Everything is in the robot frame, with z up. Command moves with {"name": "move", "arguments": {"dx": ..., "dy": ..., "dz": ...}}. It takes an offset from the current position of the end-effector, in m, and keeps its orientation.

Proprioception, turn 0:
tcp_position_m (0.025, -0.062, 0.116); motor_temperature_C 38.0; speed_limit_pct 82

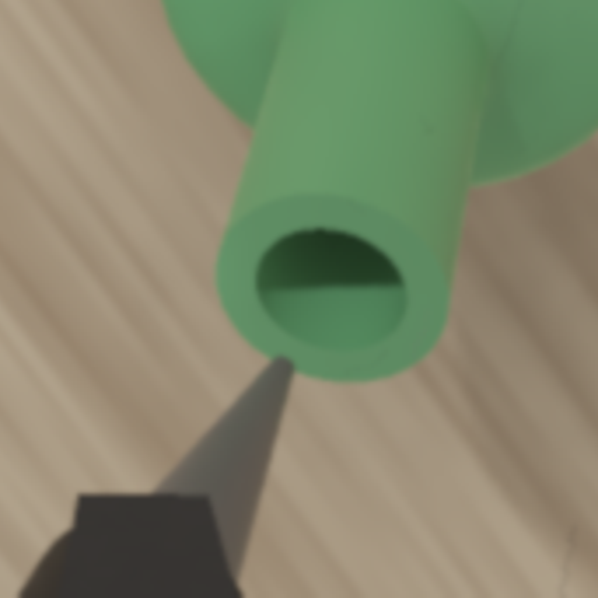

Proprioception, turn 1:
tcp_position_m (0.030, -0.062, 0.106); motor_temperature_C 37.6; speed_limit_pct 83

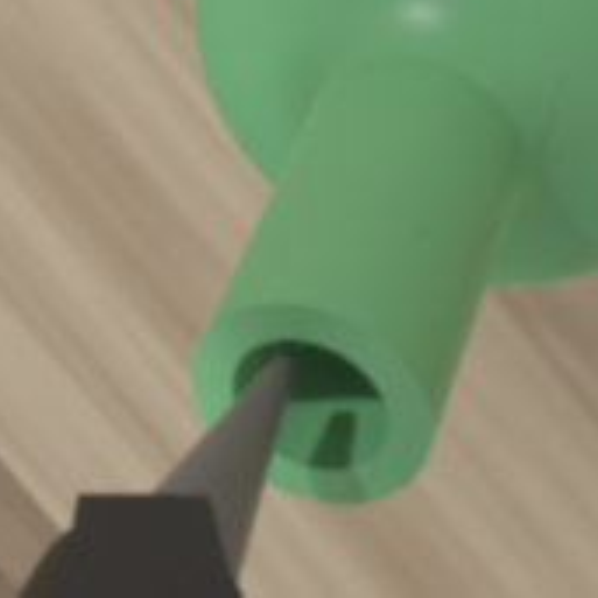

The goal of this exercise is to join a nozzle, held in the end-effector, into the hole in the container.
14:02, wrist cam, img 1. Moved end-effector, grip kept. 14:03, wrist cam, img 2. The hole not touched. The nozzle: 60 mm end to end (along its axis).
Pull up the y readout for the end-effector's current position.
-0.062 m
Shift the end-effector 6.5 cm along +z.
{"name": "move", "arguments": {"dx": 0.000, "dy": 0.000, "dz": 0.065}}
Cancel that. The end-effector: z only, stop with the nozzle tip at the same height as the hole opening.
{"name": "move", "arguments": {"dx": 0.000, "dy": 0.000, "dz": 0.000}}
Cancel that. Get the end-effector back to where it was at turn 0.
{"name": "move", "arguments": {"dx": -0.005, "dy": 0.000, "dz": 0.010}}
